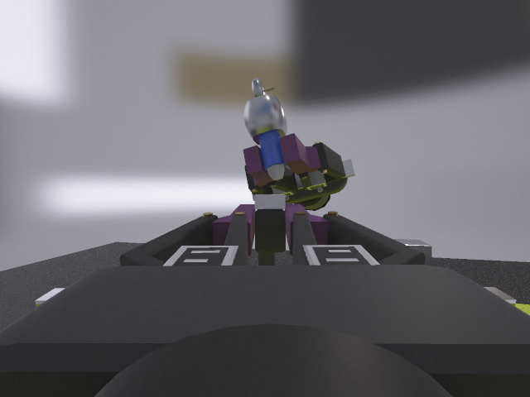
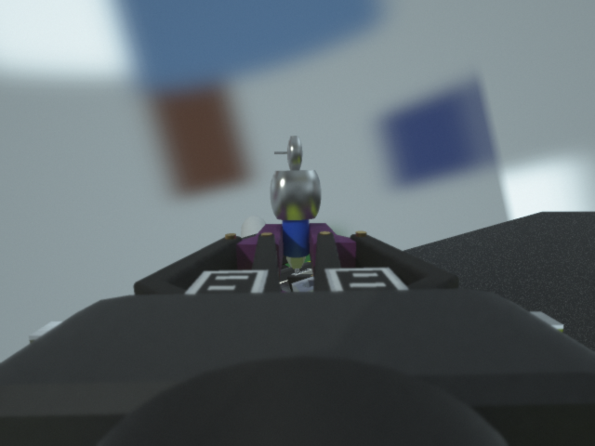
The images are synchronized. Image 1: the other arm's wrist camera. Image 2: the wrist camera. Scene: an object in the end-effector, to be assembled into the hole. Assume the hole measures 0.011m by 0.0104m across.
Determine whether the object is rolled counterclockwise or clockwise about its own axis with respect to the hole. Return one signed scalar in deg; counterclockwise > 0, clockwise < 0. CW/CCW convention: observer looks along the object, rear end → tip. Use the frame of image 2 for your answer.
-13
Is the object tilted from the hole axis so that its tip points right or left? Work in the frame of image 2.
left
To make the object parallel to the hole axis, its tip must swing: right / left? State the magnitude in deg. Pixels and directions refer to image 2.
right, 12 degrees
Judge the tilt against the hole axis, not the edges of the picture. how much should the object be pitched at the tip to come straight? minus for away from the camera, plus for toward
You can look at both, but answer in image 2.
+4°
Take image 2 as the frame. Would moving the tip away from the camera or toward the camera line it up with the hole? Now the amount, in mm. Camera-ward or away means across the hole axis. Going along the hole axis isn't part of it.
toward, 1.1 mm
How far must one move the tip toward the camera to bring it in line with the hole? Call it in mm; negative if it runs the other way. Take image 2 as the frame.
1.1
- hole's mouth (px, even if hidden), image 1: (269, 195)
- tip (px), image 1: (278, 178)
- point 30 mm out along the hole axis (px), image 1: (269, 148)
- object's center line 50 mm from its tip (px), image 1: (262, 106)
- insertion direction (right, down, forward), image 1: [0.01, 1.00, -0.05]
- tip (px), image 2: (296, 266)
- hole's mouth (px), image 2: (311, 282)
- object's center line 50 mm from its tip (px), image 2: (294, 173)
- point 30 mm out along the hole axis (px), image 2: (298, 230)
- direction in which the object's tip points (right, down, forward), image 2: [0.02, 0.98, 0.19]
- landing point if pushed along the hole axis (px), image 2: (300, 284)
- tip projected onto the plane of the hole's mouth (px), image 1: (278, 195)
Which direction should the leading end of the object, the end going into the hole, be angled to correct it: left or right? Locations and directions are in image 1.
left
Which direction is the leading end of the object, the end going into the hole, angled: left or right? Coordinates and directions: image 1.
right
